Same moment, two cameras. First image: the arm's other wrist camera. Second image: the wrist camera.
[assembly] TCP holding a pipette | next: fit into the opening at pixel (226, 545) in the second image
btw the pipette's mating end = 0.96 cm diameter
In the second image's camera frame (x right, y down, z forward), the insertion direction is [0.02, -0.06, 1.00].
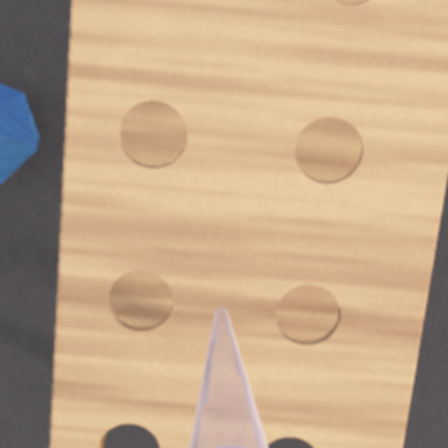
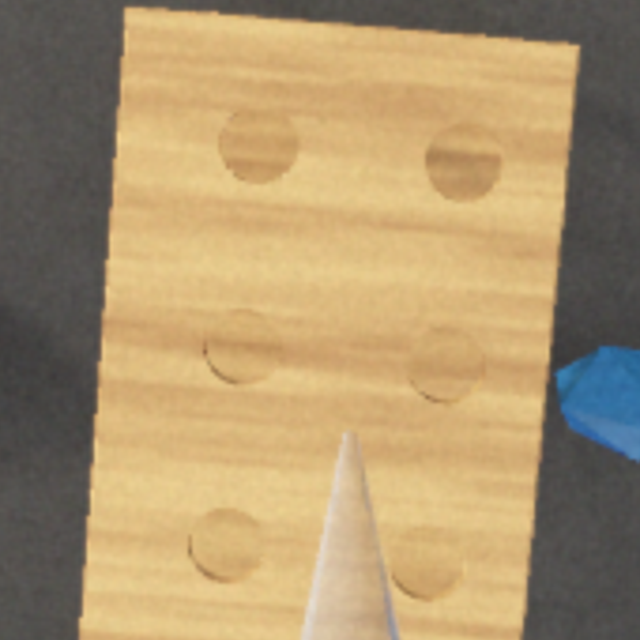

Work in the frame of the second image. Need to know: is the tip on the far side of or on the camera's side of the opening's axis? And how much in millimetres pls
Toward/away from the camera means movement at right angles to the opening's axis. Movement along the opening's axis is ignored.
camera's side, 23.1 mm
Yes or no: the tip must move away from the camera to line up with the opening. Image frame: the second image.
yes
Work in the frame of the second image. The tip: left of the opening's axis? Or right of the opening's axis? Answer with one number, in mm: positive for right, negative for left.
14.2
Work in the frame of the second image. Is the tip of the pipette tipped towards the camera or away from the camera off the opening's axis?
towards
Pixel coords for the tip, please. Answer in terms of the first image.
(221, 313)
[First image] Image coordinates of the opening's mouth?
(329, 150)
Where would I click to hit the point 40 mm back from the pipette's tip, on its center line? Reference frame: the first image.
(227, 434)
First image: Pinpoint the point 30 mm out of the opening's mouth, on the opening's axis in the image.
(355, 199)
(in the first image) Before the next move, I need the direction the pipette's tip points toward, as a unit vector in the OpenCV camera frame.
[0.00, -0.26, 0.96]
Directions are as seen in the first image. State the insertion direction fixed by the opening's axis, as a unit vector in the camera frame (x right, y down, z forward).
[0.00, -0.30, 0.95]
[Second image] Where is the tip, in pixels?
(350, 438)
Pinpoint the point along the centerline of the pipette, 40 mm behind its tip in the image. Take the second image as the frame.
(350, 615)
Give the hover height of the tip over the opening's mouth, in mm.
16.3 mm
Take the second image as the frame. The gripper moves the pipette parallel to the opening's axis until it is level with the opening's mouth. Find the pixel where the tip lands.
(350, 395)
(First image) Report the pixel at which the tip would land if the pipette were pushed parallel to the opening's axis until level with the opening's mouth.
(220, 276)
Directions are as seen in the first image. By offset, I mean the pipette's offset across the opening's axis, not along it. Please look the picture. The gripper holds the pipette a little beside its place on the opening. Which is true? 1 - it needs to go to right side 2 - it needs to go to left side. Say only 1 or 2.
1
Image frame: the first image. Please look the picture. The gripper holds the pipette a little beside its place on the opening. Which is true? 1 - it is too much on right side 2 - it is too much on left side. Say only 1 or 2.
2
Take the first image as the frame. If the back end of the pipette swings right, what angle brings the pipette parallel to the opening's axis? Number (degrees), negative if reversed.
-1
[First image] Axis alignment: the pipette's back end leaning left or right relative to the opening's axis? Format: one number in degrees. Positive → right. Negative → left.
1
